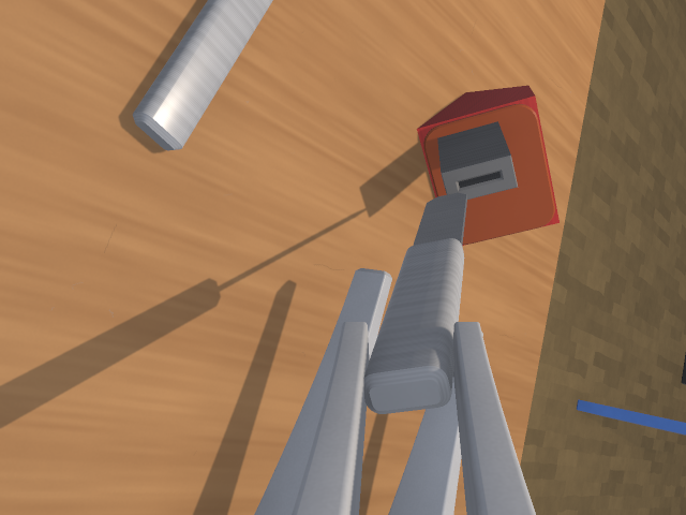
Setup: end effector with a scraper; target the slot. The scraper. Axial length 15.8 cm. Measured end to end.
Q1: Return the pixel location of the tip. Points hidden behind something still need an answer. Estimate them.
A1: (448, 195)
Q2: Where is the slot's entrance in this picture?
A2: (479, 180)
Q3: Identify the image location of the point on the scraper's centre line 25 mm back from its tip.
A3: (444, 212)
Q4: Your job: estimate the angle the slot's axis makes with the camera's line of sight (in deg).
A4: 22.0
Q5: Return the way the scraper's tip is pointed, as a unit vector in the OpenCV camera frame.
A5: [0.20, -0.34, 0.92]
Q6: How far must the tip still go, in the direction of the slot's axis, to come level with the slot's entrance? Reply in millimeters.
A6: 1 mm
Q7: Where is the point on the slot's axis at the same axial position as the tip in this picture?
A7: (479, 181)
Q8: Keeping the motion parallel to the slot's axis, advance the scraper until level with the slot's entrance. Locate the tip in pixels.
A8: (447, 195)
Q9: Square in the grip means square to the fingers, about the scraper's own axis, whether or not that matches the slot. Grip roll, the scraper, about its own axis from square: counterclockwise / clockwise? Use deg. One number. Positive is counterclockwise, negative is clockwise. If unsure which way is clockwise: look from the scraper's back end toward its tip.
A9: 12.7
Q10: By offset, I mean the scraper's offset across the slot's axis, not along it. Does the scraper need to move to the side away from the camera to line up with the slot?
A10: No
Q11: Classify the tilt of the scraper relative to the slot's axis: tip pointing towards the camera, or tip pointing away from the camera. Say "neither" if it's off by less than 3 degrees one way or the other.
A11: away
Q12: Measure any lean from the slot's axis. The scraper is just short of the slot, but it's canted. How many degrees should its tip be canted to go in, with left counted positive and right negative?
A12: +4.1°
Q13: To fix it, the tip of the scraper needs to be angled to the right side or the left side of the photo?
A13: It needs to be angled to the left side.
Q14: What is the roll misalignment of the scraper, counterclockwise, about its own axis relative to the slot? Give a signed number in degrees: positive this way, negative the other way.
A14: -1.4
